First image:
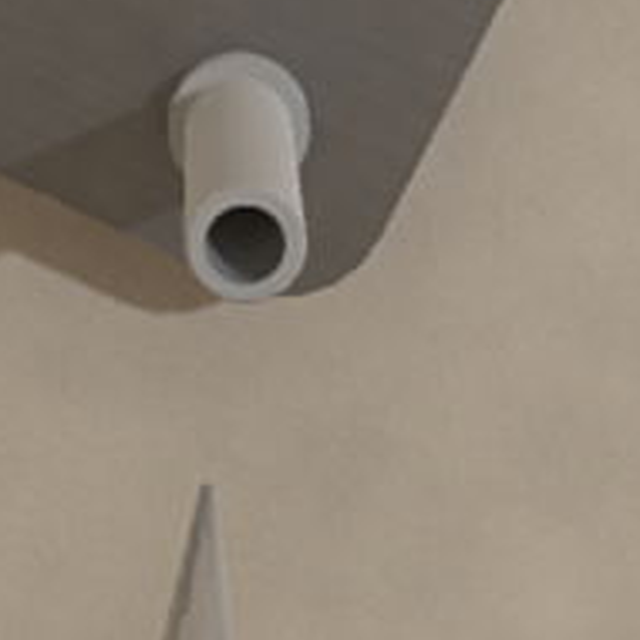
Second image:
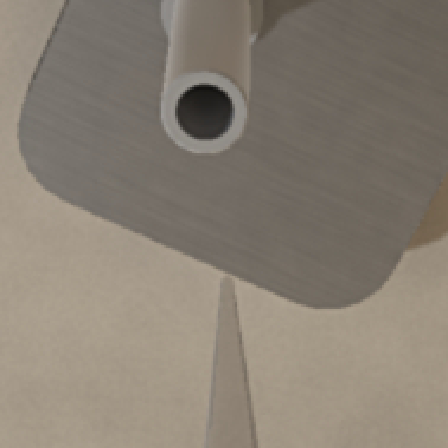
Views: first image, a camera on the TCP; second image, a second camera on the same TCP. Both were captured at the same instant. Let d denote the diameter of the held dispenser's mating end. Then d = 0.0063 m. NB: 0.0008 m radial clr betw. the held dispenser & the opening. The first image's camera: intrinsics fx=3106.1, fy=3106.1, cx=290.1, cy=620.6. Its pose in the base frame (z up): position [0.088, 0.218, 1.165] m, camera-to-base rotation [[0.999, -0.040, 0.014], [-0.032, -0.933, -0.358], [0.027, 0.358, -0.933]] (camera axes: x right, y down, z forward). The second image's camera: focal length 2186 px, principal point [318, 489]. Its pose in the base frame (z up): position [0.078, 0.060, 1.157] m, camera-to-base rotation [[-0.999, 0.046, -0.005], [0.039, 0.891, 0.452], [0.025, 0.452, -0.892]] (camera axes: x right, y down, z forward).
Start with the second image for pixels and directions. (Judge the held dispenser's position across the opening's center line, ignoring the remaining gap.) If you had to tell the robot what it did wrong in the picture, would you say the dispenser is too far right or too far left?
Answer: I'd say it's too far right.

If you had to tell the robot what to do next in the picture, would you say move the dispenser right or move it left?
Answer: I'd say move it left.

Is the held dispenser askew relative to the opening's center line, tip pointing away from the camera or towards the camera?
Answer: towards

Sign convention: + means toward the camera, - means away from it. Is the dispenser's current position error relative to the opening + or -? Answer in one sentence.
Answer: The error is +.

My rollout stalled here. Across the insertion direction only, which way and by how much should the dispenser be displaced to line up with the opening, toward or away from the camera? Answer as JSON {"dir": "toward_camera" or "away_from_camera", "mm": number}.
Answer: {"dir": "away_from_camera", "mm": 2}
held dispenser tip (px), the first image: [207, 491]
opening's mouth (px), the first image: [245, 244]
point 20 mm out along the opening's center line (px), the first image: [248, 299]
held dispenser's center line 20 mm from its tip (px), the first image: [202, 573]
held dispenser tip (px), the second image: [227, 281]
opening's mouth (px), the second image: [205, 112]
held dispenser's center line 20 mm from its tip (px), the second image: [229, 363]
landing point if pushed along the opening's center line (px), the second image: [233, 96]
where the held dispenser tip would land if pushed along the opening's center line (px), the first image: [205, 267]
